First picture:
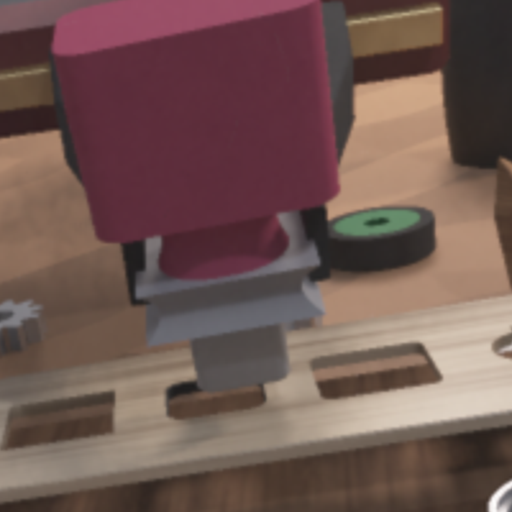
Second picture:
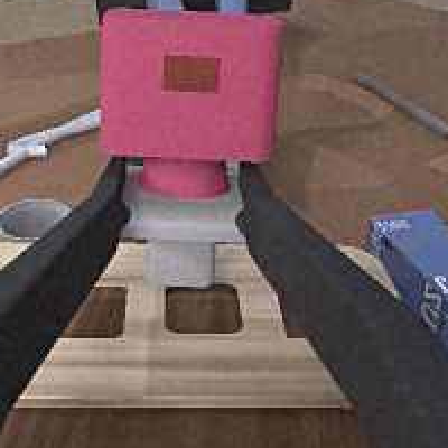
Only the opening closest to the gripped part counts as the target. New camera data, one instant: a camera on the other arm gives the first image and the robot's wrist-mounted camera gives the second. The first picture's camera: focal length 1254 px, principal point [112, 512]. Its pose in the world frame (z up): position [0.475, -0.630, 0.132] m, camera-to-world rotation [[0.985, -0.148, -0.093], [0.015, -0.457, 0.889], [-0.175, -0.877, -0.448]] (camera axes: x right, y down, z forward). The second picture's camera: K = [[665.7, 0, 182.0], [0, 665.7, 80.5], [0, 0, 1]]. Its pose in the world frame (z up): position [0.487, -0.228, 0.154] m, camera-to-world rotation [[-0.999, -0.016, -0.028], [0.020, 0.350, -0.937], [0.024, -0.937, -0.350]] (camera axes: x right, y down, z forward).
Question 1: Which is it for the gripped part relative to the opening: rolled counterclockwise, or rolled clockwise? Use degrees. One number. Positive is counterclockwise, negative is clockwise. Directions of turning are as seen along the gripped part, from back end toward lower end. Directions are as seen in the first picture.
-2
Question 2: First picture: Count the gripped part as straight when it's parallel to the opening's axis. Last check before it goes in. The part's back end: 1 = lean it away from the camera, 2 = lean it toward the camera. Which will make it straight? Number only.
1
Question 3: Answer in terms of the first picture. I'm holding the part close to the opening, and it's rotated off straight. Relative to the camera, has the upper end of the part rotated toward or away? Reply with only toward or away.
toward
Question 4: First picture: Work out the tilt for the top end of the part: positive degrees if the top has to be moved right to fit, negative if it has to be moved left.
+2°
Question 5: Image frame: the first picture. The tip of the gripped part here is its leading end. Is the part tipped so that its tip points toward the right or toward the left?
Its tip points toward the right.
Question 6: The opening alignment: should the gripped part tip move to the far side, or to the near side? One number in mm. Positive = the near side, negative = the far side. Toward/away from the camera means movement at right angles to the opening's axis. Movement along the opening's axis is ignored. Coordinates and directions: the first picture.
-5.4
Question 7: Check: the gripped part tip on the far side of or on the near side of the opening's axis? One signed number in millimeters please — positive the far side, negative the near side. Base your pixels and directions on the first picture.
-5.4
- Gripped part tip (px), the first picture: [242, 364]
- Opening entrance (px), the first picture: [214, 394]
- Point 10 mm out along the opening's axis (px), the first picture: [208, 351]
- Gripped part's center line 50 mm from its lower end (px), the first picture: [203, 131]
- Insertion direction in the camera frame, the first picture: [0.17, 0.88, 0.45]
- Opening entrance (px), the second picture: [202, 306]
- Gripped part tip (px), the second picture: [179, 270]
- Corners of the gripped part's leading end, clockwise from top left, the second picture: [149, 255], [209, 258], [212, 288], [145, 285]
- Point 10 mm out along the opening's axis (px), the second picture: [203, 277]
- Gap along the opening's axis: 7.9 mm
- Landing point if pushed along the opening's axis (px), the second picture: [178, 294]
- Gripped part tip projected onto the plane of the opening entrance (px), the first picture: [247, 399]
